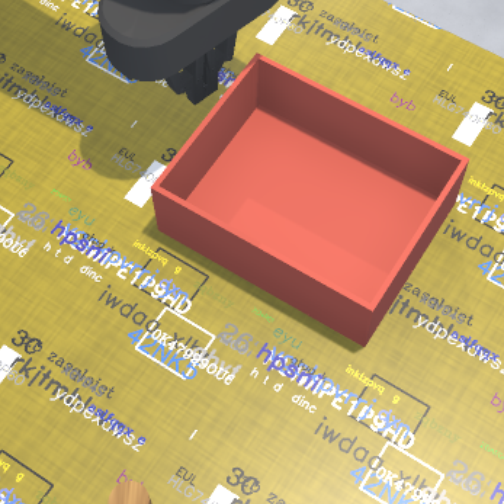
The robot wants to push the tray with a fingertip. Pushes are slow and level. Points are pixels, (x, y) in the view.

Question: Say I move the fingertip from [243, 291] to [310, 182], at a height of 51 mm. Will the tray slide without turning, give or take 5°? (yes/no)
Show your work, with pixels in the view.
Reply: In the view, it goes mostly up.
The center of mass is at [308, 201]. Projected to the push's height, it's at [310, 179].
The push's line passes through the center of mass.
Pushing up, through the center of mass, slides it with almost no turn.
Answer: yes
